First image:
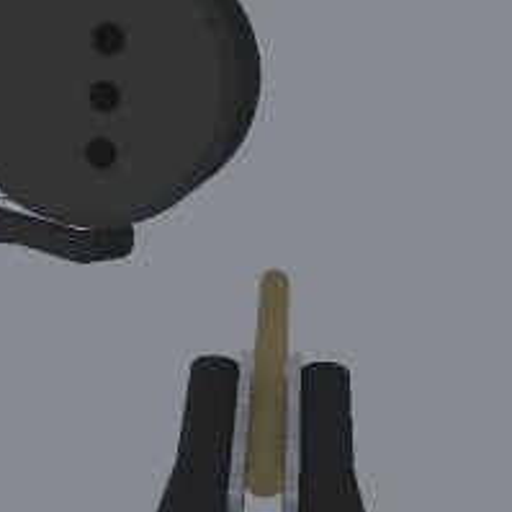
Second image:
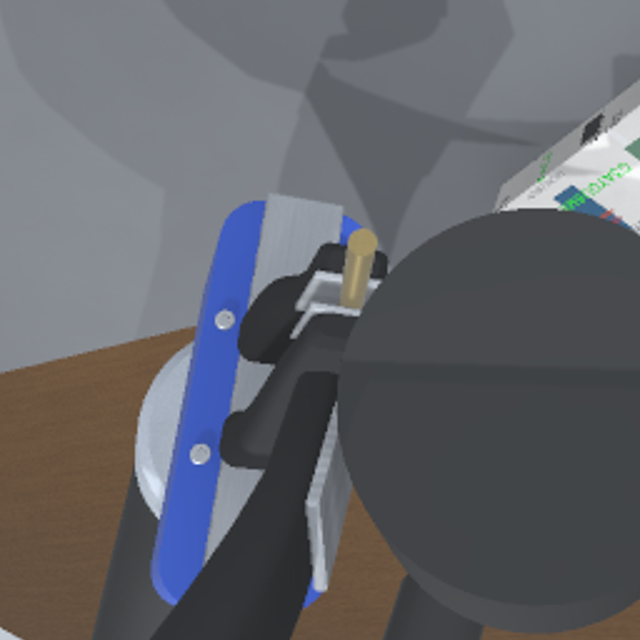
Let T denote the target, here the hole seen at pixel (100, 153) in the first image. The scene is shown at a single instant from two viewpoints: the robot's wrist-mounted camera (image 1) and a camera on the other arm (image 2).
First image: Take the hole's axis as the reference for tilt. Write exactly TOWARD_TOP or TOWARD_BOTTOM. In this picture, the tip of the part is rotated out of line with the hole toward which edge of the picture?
TOWARD_TOP
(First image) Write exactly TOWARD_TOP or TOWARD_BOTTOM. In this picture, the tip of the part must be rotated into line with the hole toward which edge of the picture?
TOWARD_BOTTOM
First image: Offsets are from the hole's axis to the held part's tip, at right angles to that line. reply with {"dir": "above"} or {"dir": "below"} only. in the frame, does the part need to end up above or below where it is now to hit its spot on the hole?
{"dir": "above"}
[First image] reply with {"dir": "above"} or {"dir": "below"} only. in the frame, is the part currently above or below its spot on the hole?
{"dir": "below"}
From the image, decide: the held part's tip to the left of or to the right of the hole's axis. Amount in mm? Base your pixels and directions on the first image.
Right, 26.7 mm
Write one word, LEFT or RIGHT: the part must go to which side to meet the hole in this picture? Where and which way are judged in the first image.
LEFT
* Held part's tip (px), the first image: (274, 282)
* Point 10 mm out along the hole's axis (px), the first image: (81, 162)
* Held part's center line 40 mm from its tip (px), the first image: (266, 437)
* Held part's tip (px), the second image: (362, 242)
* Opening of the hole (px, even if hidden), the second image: (460, 429)
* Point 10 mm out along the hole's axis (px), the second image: (464, 448)
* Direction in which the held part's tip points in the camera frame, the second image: [0.21, -0.39, -0.90]
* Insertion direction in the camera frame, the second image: [0.01, -0.50, -0.86]
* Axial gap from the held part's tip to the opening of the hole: 0.7 mm
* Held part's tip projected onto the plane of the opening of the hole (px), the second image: (362, 240)
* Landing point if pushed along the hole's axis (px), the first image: (275, 281)
